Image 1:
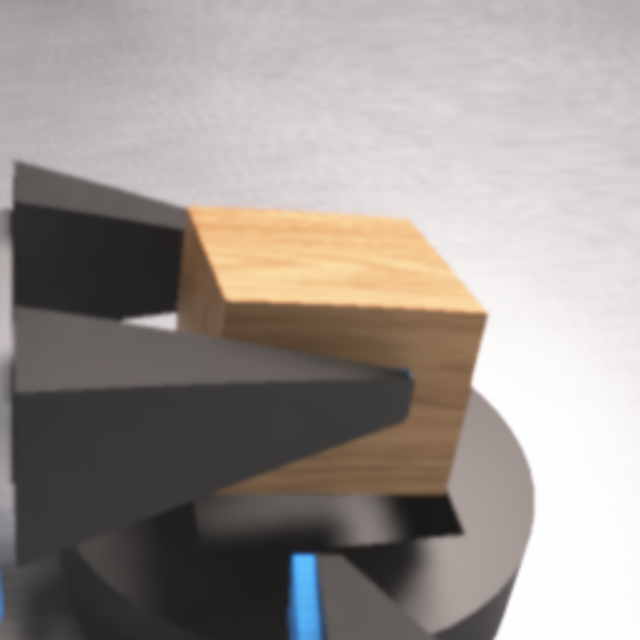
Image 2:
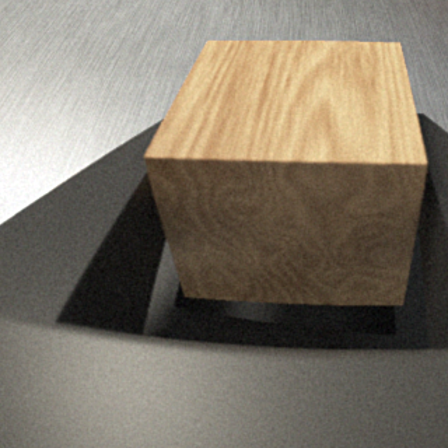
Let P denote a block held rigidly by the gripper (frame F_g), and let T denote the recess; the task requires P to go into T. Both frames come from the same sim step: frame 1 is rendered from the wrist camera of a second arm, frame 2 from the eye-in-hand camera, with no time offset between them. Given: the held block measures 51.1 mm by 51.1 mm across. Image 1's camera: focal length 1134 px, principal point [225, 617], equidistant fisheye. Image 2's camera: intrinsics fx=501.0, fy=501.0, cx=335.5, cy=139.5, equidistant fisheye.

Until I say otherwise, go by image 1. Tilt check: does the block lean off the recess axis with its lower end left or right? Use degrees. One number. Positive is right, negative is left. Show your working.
Lower end at [301, 429]
30 mm back along its center line: [320, 305]
If it were straight, that would be at [312, 318]
The difference has a component of 7.0 px right
At about 4.89 px/mm, that's 7.0 / 4.89 = 1.4 mm
Its rear end leans asin(1.4 / 30) = 3° that way, so its lower end points left
Answer: -3

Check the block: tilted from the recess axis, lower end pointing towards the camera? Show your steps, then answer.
If it were straight, the block would be seen about 50° from end-on
It's seen about 61° from end-on
Its rear end leans 61 - 50 = 11° away from the camera, so its lower end points towards the camera
Answer: Yes

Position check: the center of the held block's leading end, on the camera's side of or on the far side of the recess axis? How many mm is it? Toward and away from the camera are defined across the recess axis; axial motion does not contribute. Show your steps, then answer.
Image 1: lower end at [301, 429], recess at [310, 455]
Image 2: lower end at [299, 226], recess at [294, 236]
Let g be the gap along the axis, d the offset away from image 1's camera, and s the offset to the right in image 1
s ≈ -2.8 mm
In image 1 it looks 5.4 mm out along the axis: 0.75 g + 0.66 d = 5.4
In image 2 it looks 0.8 mm across the axis (right is positive): -0.98 d + 0.2 s = 0.8
Solving: g = 8.4 mm, d = -1.4 mm
Answer: 1.4 mm to the camera's side

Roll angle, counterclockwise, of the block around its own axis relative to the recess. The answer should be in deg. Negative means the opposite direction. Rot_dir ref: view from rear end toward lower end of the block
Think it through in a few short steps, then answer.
Across its lower end, its midline runs from [186, 428] to [409, 431]
Matched to the recess, that would run from [186, 428] to [409, 431]
So it's rolled about 0°
Answer: 0
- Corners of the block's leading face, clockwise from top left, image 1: [171, 373], [379, 378], [445, 494], [204, 494]
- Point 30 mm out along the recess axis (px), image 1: [323, 349]
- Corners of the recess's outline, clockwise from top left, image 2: [215, 152], [387, 179], [396, 336], [173, 306]
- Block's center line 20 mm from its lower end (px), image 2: [296, 167]
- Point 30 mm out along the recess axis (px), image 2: [309, 160]
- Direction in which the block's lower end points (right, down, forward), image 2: [-0.01, 0.82, 0.58]
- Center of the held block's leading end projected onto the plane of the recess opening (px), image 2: [295, 245]
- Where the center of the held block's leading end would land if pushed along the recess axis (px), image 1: [298, 458]

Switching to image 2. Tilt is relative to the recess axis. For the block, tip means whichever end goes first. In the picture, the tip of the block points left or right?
right

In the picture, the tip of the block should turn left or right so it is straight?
left
